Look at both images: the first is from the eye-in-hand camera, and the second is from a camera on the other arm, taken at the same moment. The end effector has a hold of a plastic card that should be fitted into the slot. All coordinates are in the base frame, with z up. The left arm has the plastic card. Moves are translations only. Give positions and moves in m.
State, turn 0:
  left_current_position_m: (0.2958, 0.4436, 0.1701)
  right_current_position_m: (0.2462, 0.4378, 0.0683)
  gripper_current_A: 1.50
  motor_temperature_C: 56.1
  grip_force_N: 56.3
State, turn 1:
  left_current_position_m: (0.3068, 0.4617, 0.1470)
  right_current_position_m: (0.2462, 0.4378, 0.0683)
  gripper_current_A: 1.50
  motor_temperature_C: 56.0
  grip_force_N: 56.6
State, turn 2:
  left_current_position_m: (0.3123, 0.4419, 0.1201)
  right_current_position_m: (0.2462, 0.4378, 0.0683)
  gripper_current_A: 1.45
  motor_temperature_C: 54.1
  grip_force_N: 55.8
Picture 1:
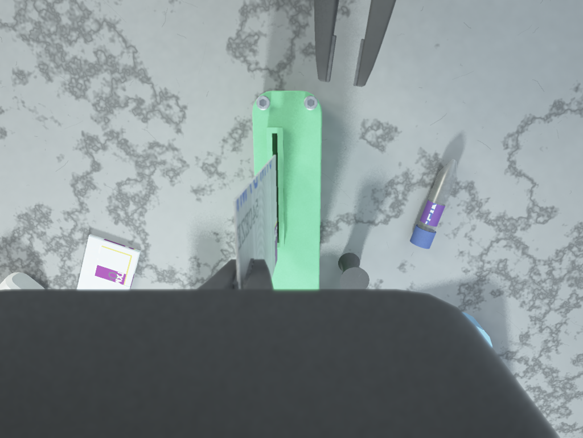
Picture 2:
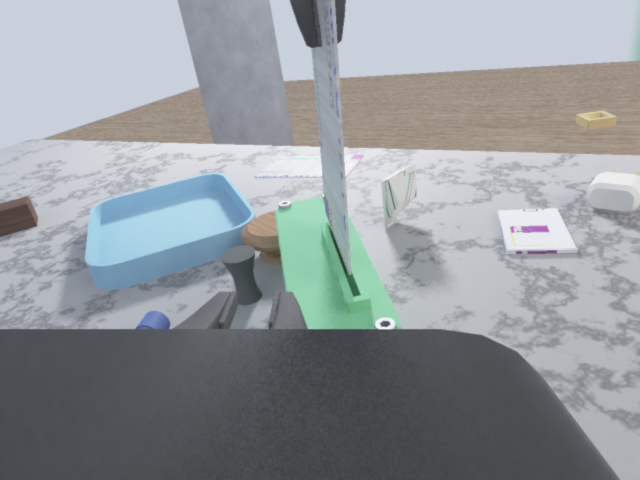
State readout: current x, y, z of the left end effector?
(0.3123, 0.4419, 0.1201)

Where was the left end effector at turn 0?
(0.2958, 0.4436, 0.1701)
